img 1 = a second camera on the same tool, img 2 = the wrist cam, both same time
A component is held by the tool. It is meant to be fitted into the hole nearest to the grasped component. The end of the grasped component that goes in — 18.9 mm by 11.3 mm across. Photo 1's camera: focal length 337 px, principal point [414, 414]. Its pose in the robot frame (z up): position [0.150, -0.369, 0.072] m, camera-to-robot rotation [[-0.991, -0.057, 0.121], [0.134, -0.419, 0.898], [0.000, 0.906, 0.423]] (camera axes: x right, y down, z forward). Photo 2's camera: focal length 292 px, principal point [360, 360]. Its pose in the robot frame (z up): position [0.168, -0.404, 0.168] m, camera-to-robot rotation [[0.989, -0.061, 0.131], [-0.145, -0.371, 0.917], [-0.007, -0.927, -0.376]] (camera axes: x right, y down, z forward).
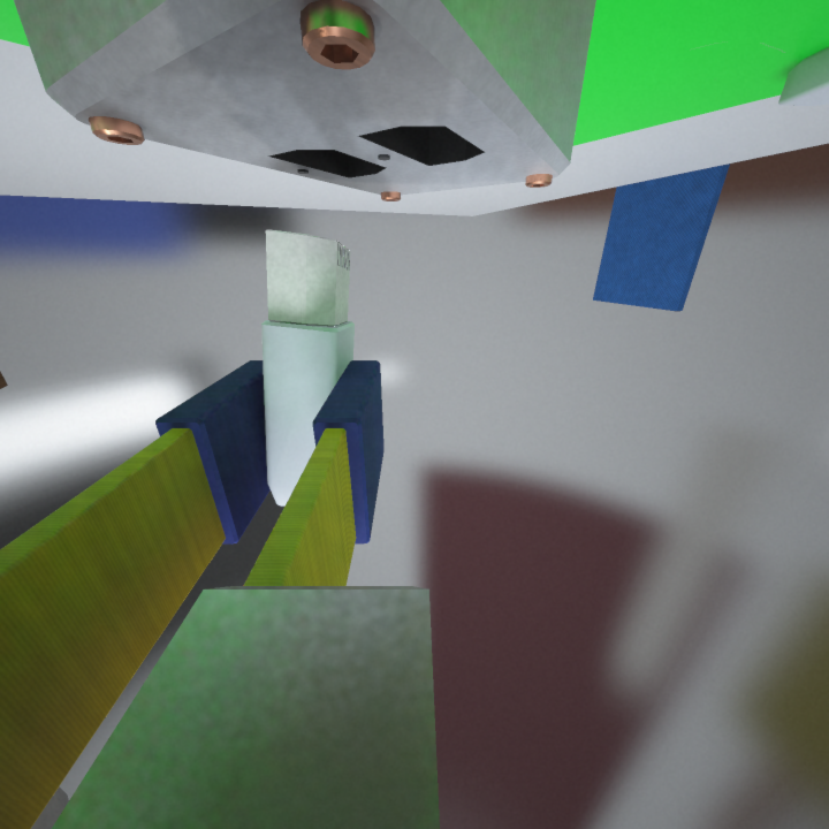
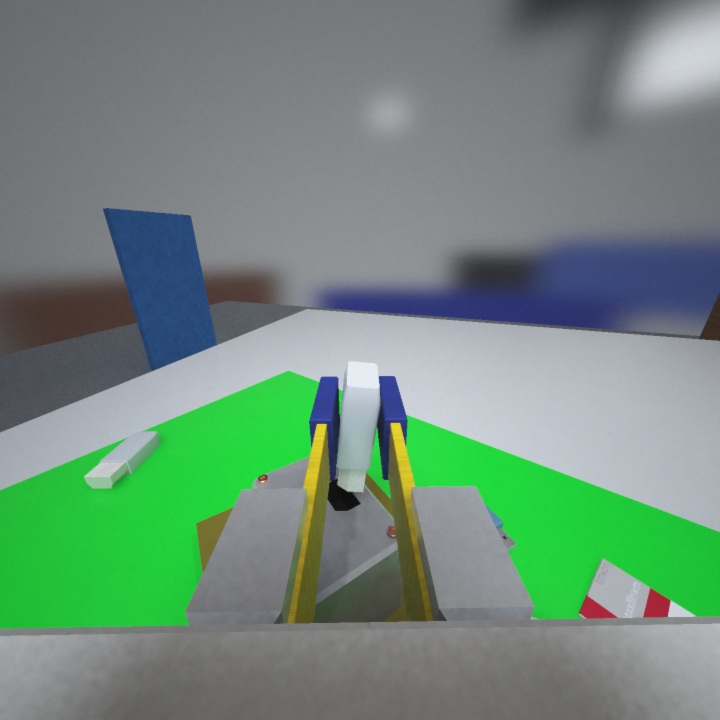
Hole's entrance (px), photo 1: [336, 164]
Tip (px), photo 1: [315, 242]
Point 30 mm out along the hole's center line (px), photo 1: [350, 335]
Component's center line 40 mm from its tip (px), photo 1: [313, 433]
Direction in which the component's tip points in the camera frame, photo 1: [0.11, -0.94, -0.32]
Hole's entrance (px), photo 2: [339, 495]
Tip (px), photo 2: [350, 473]
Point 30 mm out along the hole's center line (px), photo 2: [337, 443]
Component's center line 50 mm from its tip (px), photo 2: [361, 382]
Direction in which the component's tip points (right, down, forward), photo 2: [-0.10, 0.88, 0.47]
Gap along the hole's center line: 12.2 mm
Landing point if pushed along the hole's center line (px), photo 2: [351, 494]
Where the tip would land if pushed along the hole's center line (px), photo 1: [306, 164]

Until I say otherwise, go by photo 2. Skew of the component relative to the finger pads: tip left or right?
Left

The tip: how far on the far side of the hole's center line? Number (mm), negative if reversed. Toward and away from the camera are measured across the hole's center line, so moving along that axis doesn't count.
0.2

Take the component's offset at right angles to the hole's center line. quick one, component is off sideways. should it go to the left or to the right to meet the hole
to the left

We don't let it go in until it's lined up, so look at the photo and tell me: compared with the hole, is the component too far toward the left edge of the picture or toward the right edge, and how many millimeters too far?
Toward the right edge, 5.5 mm

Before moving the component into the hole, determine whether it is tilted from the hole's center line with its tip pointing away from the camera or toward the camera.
Away

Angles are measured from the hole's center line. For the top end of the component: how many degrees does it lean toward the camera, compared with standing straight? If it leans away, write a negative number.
+7°

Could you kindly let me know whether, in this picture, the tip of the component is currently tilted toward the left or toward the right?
The tip is tilted toward the left.

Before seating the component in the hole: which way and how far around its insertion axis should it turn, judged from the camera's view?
counterclockwise 32°

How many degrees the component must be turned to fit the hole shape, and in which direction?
32° counterclockwise

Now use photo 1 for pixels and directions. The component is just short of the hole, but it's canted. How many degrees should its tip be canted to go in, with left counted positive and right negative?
+7°

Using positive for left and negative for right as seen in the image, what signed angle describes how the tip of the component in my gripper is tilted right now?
-7°
